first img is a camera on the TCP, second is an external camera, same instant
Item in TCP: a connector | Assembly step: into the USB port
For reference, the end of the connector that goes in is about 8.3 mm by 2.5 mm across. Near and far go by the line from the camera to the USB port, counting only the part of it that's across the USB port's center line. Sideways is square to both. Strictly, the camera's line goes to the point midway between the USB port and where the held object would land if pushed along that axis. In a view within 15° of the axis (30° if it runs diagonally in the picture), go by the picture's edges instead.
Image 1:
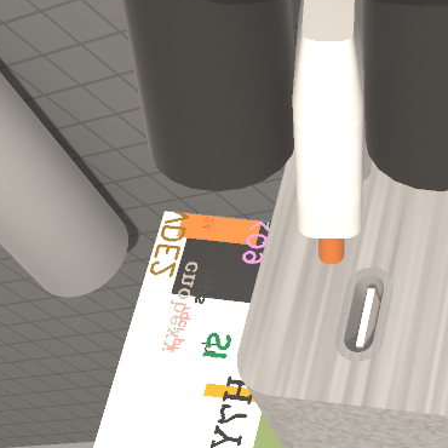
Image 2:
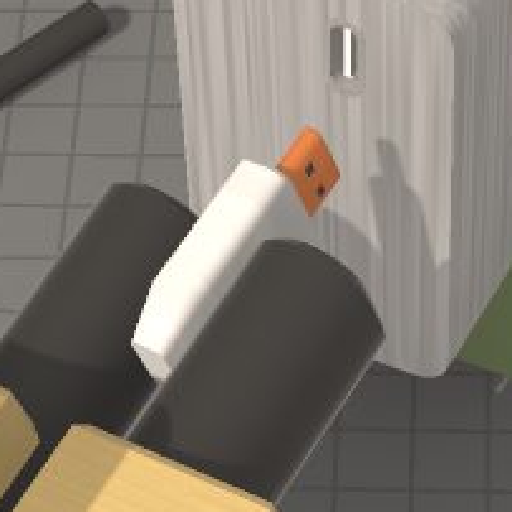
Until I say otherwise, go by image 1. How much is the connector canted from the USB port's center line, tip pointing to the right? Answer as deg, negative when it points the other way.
-13

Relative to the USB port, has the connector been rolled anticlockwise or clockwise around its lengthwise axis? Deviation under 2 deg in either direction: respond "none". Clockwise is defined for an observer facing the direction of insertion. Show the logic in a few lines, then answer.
Across its tip, its midline runs from (319, 234) to (344, 234)
Matched to the USB port, that would run from (320, 232) to (344, 236)
So it's rolled about 11° anticlockwise
Answer: Anticlockwise

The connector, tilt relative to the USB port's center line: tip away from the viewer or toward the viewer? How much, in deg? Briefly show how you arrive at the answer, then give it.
Tip at (332, 234)
20 mm back along its center line: (330, 83)
If it were straight, that would be at (289, 121)
The difference has a component of 26.6 px away from the viewer
At about 9.11 px/mm, that's 26.6 / 9.11 = 2.9 mm
Its tail end leans asin(2.9 / 20) = 8° that way, so its tip points toward the viewer
Answer: Toward, 8 deg

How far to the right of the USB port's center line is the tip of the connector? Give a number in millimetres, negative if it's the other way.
-0.2

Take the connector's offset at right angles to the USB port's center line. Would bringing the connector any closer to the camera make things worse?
No
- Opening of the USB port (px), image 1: (364, 313)
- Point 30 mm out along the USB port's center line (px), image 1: (305, 156)
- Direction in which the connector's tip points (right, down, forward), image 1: [-0.03, 0.69, 0.73]
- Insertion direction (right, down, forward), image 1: [0.15, 0.51, 0.85]
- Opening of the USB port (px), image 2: (344, 58)
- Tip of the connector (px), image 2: (323, 151)
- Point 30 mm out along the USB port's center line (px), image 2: (204, 254)
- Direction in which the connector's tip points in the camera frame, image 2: [0.56, -0.79, 0.27]
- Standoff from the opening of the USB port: 9.4 mm
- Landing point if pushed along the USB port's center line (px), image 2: (365, 91)
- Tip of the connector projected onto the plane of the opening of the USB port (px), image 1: (349, 278)

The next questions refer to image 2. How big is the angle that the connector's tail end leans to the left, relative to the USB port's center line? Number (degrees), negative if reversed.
1

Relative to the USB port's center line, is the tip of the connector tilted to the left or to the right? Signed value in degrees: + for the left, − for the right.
-1

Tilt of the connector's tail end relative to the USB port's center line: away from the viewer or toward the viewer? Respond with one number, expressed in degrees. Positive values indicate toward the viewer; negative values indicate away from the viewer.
-16

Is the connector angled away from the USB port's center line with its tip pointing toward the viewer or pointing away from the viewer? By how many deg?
Toward, 16 deg
